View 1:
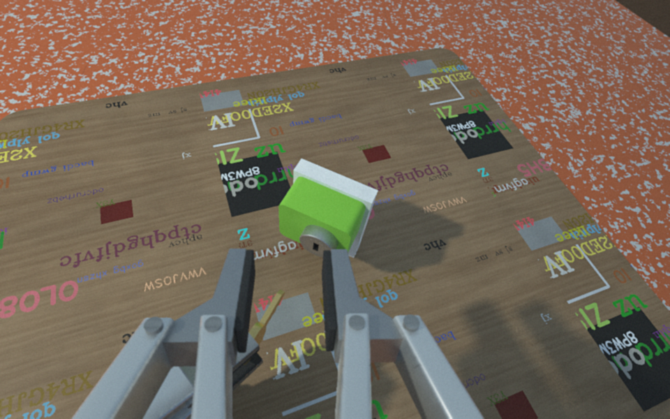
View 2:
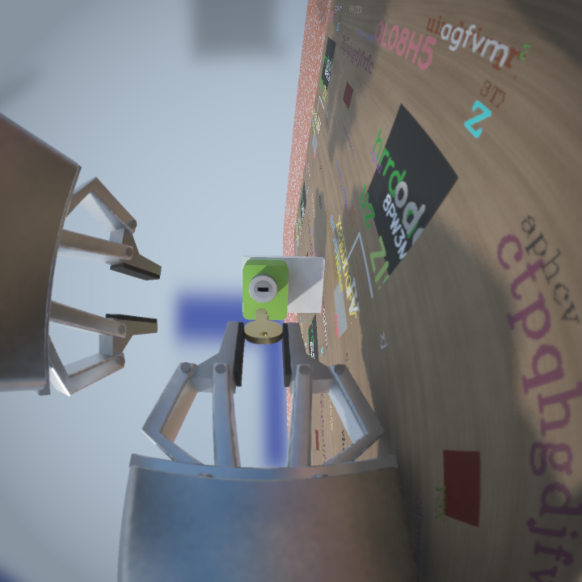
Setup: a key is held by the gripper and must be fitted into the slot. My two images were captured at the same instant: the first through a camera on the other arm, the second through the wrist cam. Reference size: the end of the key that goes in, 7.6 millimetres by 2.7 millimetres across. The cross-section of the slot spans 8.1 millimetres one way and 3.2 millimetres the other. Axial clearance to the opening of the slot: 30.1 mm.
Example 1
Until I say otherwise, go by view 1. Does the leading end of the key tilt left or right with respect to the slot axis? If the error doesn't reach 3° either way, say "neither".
neither
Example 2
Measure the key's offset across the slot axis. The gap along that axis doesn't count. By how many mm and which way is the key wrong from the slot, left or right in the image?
4.0 mm left
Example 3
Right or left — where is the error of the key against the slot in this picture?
Left
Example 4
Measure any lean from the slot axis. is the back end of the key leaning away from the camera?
yes
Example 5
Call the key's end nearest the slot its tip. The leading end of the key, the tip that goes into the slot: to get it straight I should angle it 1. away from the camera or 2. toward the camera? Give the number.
1
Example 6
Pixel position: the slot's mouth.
[315, 246]
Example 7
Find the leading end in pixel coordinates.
[282, 291]
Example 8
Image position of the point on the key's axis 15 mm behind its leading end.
[266, 317]
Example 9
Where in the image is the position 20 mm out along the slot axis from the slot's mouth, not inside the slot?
[299, 277]
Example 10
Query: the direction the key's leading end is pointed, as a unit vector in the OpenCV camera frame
[0.45, -0.75, 0.49]
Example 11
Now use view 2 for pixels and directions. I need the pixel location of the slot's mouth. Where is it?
[263, 289]
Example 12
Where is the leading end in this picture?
[261, 310]
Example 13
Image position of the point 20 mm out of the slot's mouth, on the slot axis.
[262, 298]
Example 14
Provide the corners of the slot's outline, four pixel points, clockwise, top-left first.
[257, 287], [268, 287], [268, 291], [257, 291]
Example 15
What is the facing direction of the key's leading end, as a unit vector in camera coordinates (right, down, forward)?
[-0.13, -0.33, 0.94]
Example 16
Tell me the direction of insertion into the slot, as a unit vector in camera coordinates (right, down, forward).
[-0.08, -0.29, 0.95]
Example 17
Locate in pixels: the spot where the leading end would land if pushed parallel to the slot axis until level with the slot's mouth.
[262, 294]
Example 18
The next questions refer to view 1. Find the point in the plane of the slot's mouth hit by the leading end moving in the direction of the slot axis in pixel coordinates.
[309, 243]
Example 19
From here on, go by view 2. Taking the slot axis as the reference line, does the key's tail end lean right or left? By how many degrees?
2.8° right
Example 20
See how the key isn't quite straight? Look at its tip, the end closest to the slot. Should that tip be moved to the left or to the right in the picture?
Right
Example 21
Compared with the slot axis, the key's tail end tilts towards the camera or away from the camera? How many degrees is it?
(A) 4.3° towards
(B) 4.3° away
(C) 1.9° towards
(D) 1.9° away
D
